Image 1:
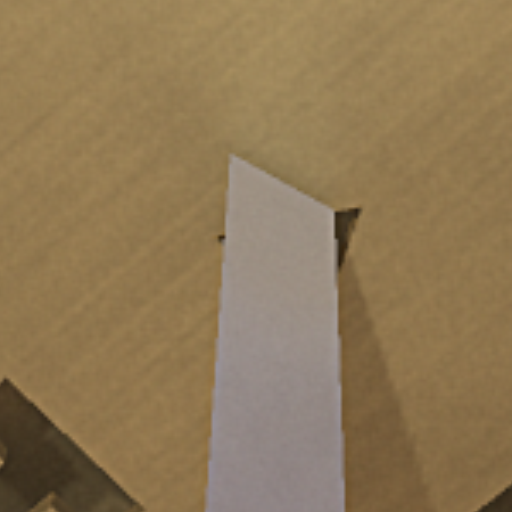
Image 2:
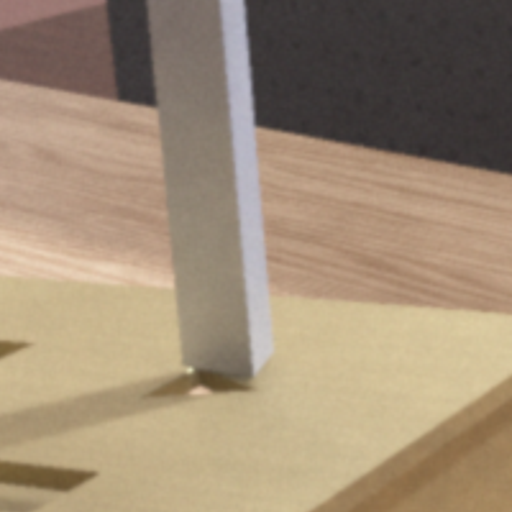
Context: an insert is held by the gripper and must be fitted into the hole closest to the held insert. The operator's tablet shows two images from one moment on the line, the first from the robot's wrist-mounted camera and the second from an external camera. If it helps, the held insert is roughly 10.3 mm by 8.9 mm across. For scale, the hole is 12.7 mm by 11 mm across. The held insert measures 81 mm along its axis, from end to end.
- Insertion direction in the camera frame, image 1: [0.00, -0.27, 0.96]
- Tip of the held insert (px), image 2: (236, 367)

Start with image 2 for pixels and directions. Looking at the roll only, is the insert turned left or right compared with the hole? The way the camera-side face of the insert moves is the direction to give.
Left

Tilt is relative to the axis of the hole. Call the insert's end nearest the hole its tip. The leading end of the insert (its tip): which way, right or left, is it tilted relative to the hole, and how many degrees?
Right, 2°

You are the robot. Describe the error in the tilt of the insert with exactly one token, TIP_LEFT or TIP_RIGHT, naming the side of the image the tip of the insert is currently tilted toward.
TIP_RIGHT
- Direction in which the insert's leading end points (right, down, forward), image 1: [0.03, -0.29, 0.96]
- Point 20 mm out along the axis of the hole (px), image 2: (186, 195)

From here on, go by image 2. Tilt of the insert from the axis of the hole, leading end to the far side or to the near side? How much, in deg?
Near side, 1°

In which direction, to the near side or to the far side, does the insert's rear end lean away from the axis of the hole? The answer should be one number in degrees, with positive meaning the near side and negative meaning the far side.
-1
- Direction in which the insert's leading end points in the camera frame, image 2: [0.09, 0.96, 0.25]
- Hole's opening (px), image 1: (298, 260)
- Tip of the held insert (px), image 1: (264, 207)

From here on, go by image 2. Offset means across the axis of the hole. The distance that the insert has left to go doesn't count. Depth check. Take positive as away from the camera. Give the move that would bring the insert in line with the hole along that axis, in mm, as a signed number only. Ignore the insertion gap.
-4.3

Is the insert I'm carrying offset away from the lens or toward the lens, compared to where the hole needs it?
It's offset away from the lens.
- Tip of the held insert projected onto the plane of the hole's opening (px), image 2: (237, 370)
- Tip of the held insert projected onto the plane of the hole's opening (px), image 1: (264, 205)
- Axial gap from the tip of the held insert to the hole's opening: 0.3 mm
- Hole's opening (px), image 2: (198, 384)
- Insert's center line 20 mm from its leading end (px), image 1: (260, 325)

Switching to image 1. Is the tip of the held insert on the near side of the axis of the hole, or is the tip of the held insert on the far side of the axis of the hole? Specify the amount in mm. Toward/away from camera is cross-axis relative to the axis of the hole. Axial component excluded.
Near side, 5.3 mm
